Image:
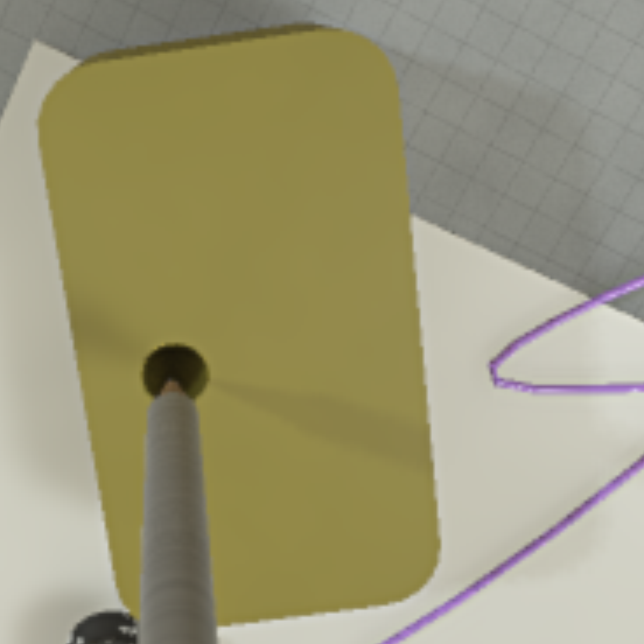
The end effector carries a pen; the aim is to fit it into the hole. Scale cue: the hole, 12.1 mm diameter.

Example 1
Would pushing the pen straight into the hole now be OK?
Yes. It's lined up and straight, so guide it straight in.
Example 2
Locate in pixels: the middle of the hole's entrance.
[175, 375]
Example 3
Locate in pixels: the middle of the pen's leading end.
[171, 379]
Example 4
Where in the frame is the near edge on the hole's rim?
[174, 344]
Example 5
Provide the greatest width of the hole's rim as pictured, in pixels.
66
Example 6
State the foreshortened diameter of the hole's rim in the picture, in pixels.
61
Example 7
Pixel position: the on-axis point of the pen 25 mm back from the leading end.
[173, 438]
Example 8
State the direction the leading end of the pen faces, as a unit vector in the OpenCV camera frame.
[-0.01, -0.23, 0.97]
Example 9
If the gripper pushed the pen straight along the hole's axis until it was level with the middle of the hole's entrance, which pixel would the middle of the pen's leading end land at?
[171, 370]
